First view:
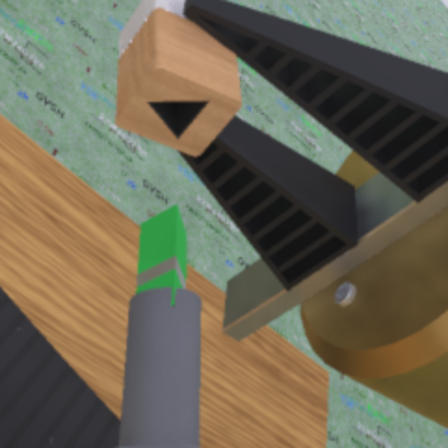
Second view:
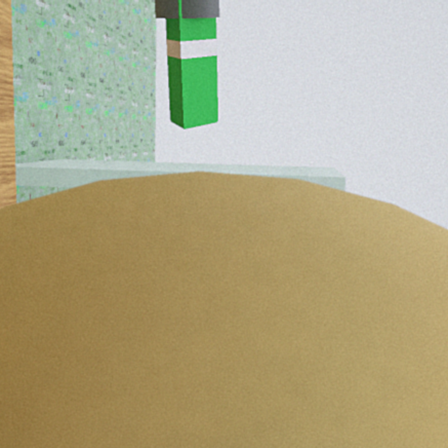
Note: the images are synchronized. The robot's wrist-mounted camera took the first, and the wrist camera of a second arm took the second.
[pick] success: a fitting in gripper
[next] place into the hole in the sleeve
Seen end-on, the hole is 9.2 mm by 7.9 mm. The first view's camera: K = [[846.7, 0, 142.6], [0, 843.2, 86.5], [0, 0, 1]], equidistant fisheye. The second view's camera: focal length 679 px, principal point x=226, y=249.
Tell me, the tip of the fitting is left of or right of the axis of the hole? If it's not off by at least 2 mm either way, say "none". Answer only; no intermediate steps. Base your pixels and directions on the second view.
left

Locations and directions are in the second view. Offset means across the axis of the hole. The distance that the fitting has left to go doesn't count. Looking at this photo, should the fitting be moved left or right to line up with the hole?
It should be moved right.

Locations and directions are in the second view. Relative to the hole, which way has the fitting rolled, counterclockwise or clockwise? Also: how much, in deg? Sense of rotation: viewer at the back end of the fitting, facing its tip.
counterclockwise, 42 degrees

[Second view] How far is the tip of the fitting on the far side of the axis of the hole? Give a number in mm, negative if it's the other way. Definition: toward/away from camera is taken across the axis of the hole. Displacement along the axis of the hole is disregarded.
0

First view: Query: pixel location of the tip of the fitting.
x=168, y=219

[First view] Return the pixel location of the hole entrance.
x=178, y=114

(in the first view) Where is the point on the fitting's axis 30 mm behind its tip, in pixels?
x=161, y=398

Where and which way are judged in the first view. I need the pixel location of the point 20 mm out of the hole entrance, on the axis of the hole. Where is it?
x=180, y=208

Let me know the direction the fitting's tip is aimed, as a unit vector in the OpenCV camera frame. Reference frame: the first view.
[0.05, -0.68, 0.73]

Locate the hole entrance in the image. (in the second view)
x=214, y=249

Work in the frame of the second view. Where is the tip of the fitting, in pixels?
x=190, y=124

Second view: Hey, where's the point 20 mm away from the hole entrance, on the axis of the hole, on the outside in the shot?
x=215, y=122

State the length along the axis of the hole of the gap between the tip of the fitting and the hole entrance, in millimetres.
20 mm

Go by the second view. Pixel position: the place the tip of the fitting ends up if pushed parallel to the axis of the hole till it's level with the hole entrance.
x=191, y=250

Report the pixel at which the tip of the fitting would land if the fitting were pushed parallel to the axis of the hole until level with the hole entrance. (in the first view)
x=167, y=127

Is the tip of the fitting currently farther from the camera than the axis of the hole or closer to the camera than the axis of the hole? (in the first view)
farther

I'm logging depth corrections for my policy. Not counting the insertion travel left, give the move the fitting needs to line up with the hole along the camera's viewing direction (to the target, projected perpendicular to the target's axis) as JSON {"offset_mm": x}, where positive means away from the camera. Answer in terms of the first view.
{"offset_mm": -3}
